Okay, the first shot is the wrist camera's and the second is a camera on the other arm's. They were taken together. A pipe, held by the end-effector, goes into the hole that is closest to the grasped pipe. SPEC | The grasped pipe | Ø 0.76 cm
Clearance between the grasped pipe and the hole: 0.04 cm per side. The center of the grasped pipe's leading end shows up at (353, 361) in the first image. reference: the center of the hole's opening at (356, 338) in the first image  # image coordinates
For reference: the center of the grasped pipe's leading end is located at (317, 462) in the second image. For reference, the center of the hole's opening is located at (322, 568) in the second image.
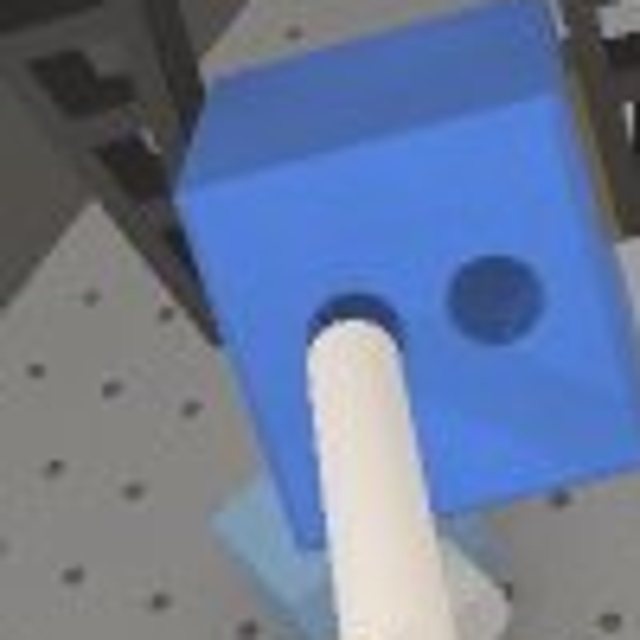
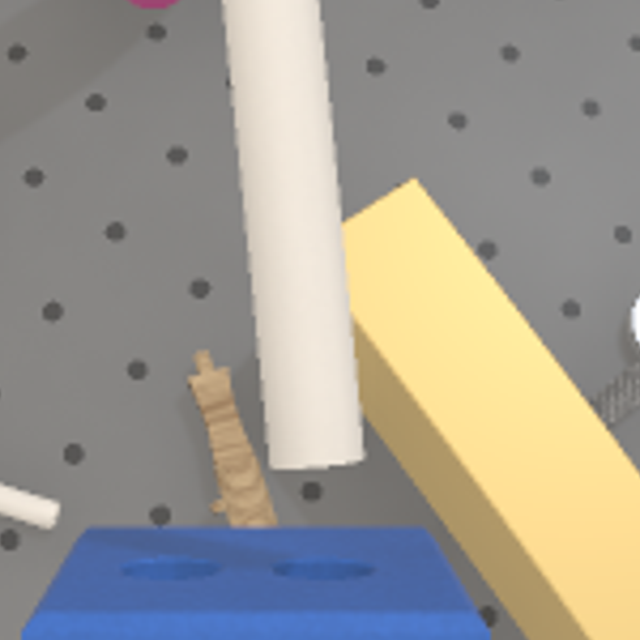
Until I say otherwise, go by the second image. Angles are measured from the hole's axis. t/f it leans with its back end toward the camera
false
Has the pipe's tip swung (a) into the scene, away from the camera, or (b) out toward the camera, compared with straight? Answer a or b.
b
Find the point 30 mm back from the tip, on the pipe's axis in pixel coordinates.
(280, 91)
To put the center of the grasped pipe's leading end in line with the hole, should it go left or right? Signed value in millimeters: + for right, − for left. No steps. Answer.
0.5
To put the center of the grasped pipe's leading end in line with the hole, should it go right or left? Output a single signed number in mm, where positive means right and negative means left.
0.5
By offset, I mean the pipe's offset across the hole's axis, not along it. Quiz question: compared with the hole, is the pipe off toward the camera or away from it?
Toward it
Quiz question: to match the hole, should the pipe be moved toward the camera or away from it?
Away from it
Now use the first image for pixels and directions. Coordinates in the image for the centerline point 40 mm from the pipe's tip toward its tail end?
(394, 615)
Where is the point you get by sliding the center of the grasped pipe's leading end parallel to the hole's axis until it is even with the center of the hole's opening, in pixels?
(357, 318)
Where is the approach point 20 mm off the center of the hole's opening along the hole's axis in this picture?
(346, 440)
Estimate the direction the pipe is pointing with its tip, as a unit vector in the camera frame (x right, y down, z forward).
[-0.13, -0.44, 0.89]
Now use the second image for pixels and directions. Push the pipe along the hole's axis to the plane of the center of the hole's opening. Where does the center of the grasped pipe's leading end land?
(316, 572)
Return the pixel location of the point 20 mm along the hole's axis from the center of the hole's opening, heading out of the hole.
(324, 325)
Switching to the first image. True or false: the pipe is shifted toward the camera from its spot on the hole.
True
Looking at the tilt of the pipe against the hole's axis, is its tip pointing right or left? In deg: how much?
left, 6°
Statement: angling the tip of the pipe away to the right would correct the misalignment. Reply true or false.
true
